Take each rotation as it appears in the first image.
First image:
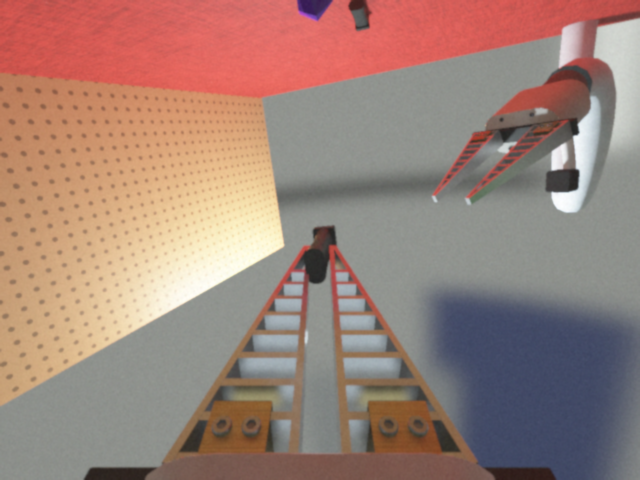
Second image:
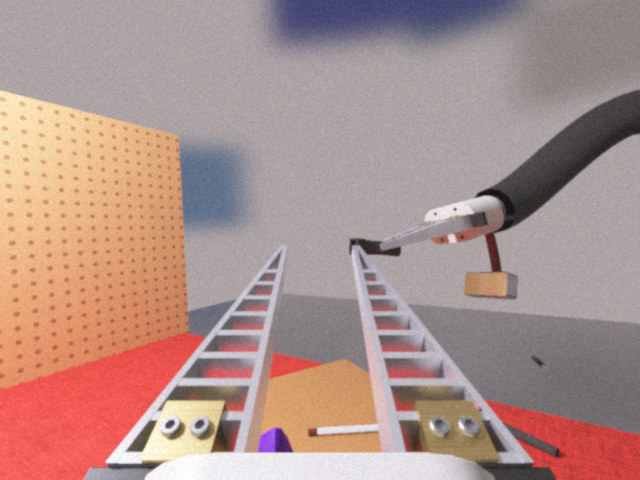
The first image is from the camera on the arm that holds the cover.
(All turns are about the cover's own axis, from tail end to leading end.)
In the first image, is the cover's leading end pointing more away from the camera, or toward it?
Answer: Away

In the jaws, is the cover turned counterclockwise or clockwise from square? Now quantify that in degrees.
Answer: Counterclockwise, 7 degrees

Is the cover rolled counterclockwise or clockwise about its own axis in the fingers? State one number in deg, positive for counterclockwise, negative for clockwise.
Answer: 7
